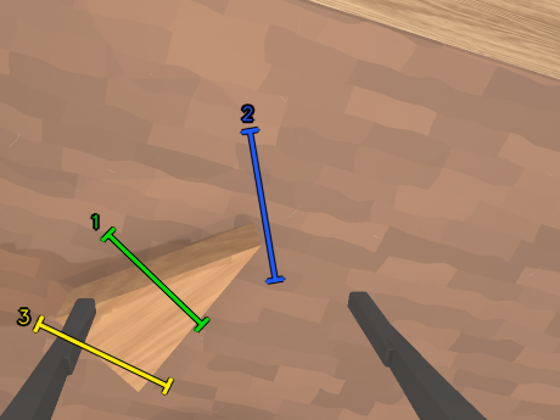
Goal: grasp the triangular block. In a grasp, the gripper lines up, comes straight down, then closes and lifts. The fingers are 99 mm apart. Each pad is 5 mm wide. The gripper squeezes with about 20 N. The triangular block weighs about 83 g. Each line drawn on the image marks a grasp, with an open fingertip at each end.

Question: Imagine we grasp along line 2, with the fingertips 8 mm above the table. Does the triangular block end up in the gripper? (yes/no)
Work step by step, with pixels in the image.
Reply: Open fingertips: (249, 131) and (275, 280)
Way in: clear.
Between the pads: nothing. They close 4 mm to the side of it.
Answer: no
